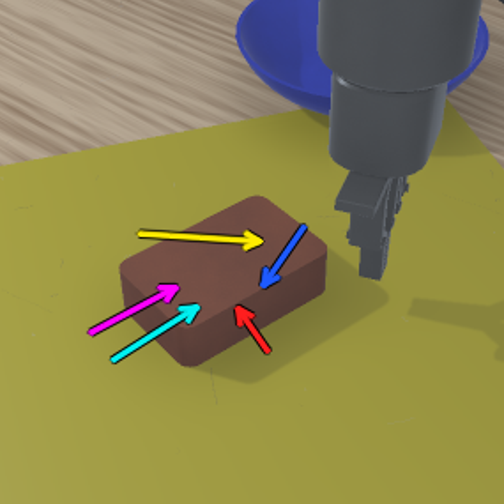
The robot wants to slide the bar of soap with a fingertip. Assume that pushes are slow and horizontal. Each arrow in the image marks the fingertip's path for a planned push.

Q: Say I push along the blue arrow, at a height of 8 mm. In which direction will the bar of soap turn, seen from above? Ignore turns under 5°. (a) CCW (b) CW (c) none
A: b
